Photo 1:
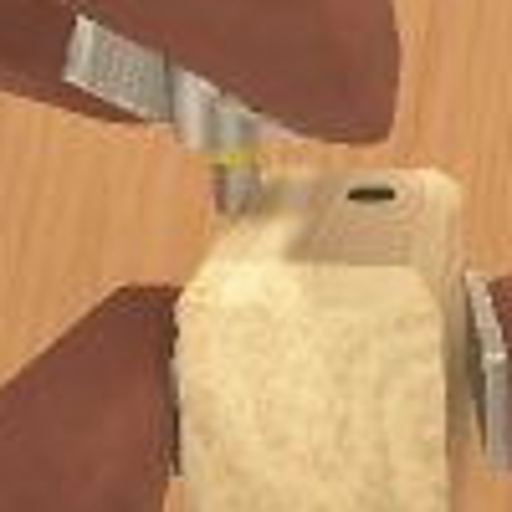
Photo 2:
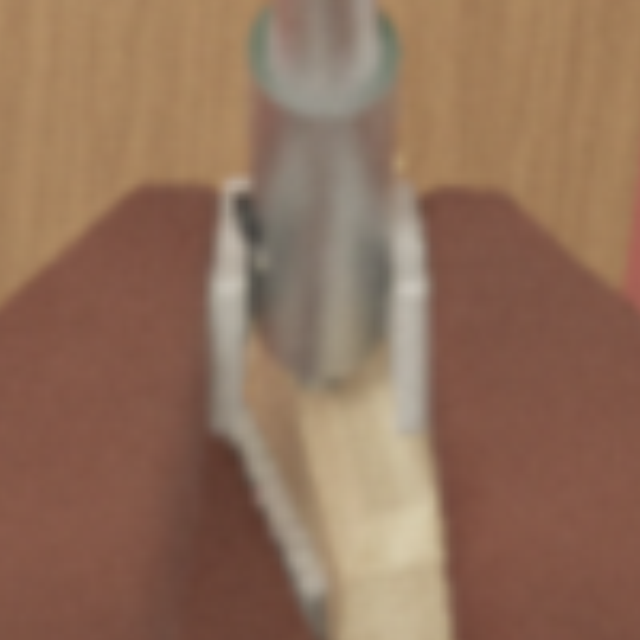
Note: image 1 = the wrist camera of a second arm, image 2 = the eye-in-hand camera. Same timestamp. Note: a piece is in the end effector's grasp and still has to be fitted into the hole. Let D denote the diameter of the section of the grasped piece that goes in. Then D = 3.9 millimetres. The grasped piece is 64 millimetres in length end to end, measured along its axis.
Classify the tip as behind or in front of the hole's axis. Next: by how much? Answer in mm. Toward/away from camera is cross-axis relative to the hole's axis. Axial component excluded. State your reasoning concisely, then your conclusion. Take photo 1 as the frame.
Photo 1: tip at (238, 206), hole at (372, 194)
Photo 2: tip at (318, 369), hole at (438, 289)
Let g be the gap along the axis, d the offset away from photo 1's camera, and s the offset to the right in photo 1
s ≈ -11.5 mm
In photo 1 it looks -0.7 mm out along the axis: 0.95 g + 0.3 d + 0.01 s = -0.7
In photo 2 it looks -8.4 mm across the axis (right is positive): -0.49 d + 0.87 s = -8.4
Solving: g = 0.4 mm, d = -3.3 mm
=> 3.3 mm in front
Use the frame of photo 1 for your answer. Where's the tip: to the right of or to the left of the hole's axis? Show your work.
Tip at (238, 206), hole at (372, 194)
Gap along the axis ≈ 0.4 mm
Pushed straight in, it lands at (238, 211)
Its miss has a component of 134.3 px to the left
Scale that way ≈ 11.67 px/mm
Offset = 134.3 / 11.67 = 11.5 mm
=> left
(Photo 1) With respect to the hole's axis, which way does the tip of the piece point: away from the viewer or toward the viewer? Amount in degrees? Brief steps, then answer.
If it were straight, the piece would be seen about 72° from end-on
It's seen about 65° from end-on
Its rear end leans 72 - 65 = 7° toward the viewer, so its tip points away from the viewer
=> 7° away
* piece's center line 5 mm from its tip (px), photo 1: (232, 150)
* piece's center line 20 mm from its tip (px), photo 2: (321, 203)
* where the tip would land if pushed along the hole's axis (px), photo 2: (318, 373)
